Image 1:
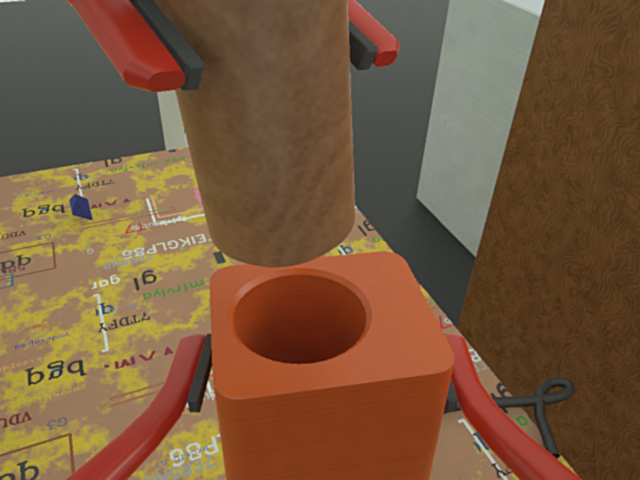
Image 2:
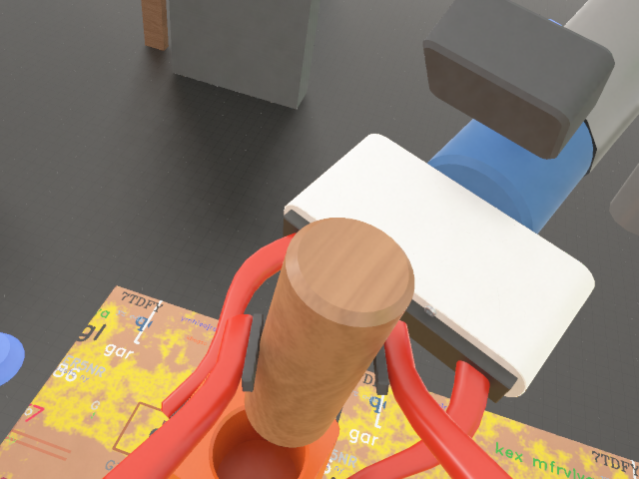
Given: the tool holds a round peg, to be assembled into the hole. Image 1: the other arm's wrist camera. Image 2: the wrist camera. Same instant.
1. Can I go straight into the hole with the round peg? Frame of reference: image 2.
Not yet. Tilt the round peg's tail end 6.3° to the left, pivoting on its tip. Move the round peg 7.0 mm to the left and 5.2 mm nearer to the camera. Then guide it straight in.
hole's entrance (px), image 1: (299, 311)
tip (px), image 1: (283, 227)
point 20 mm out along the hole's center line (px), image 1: (299, 236)
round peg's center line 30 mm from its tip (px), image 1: (261, 69)
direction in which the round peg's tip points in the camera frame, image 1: [0.07, 0.79, 0.62]
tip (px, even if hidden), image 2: (289, 403)
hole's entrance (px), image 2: (259, 450)
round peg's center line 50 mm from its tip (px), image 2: (329, 315)
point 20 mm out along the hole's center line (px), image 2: (261, 427)
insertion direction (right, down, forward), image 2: [-0.11, 0.63, 0.77]
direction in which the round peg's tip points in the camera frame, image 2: [-0.22, 0.62, 0.76]
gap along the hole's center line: 27.6 mm
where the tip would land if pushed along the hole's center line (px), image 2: (283, 436)
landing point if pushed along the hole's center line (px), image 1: (286, 336)
